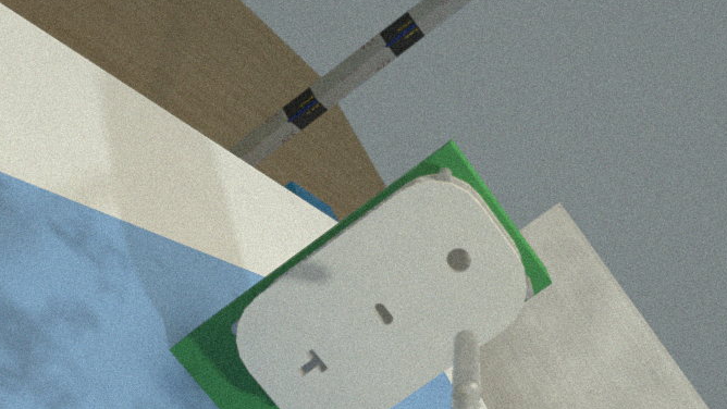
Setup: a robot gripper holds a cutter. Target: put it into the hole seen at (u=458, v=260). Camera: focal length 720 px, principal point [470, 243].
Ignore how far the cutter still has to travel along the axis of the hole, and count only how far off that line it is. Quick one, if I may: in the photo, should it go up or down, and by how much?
Up, 15 mm
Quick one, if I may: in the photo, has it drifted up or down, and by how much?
Down, 15 mm
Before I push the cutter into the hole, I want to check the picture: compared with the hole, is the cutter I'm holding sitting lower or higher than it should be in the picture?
lower
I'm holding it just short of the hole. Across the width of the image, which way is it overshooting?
To the right.
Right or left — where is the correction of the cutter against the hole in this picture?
Left
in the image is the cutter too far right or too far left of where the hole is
too far right
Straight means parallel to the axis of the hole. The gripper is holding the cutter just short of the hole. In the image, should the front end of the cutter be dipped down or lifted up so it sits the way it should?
down
